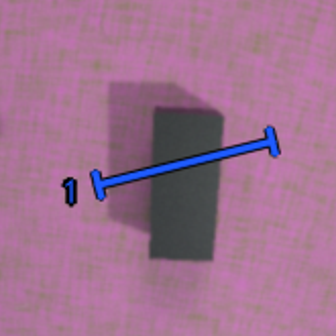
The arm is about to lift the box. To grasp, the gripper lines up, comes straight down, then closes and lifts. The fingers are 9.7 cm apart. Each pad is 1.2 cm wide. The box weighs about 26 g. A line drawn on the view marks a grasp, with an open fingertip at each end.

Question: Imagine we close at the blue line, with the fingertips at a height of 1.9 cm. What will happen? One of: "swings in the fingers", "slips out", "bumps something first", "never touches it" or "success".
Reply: success
